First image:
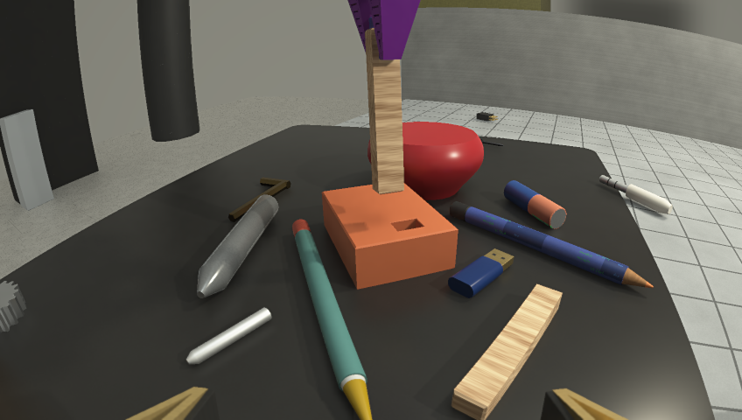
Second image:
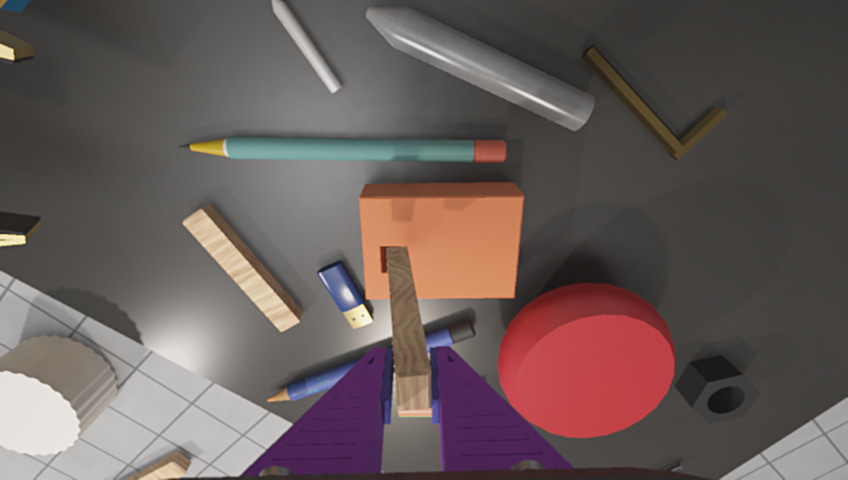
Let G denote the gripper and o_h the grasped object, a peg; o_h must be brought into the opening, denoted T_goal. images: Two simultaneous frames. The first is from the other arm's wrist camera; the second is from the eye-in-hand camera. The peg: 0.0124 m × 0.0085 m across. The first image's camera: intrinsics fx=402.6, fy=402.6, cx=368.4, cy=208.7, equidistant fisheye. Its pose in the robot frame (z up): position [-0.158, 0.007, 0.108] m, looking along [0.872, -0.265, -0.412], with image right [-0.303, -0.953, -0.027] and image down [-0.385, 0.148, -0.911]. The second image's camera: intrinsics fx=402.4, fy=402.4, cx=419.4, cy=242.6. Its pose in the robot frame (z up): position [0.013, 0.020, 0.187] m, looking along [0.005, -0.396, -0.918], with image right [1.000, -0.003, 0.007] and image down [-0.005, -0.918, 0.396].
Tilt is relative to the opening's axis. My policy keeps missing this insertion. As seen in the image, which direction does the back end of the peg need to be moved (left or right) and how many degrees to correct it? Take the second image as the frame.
Left, 6 degrees
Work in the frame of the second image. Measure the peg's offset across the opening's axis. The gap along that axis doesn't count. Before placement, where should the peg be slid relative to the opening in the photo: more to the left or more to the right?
It should be slid more to the left.
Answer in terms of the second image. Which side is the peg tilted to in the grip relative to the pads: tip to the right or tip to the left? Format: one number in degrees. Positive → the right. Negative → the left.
-6
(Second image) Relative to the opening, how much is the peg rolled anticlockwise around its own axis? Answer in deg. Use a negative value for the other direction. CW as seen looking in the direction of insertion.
+1
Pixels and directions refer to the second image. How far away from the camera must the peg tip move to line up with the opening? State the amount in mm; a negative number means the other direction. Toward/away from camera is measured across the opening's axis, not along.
+9
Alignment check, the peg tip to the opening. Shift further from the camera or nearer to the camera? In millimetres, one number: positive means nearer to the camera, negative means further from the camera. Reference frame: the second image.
-9
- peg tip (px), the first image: (388, 191)
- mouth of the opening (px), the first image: (407, 224)
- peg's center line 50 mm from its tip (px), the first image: (383, 81)
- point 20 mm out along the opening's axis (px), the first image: (407, 185)
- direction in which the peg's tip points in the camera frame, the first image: [0.05, 0.95, 0.32]
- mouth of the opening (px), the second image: (391, 259)
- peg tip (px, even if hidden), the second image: (397, 259)
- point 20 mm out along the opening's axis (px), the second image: (388, 280)
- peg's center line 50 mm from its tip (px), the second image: (406, 334)
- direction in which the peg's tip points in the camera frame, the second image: [-0.11, -0.40, 0.91]
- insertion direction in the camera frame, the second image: [-0.01, -0.40, 0.92]
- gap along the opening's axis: 17 mm
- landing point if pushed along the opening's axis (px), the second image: (399, 243)
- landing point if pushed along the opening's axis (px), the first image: (388, 223)
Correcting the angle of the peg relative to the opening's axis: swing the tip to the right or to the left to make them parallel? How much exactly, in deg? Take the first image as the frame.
left, 2°
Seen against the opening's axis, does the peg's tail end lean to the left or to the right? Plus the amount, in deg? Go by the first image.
left, 2°
